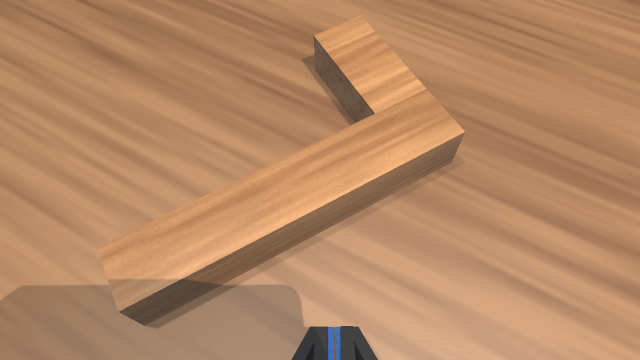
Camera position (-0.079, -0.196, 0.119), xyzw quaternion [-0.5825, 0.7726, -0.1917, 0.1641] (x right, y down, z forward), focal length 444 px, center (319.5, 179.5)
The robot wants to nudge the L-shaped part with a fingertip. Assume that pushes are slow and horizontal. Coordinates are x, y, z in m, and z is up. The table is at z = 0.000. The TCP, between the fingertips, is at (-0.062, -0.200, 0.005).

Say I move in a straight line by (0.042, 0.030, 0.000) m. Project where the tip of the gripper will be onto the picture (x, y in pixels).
(190, 222)

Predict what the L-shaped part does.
It slides, and turns clockwise by about 20° (seen from above).

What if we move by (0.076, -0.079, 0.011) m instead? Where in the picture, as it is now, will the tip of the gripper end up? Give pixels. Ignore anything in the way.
(502, 28)
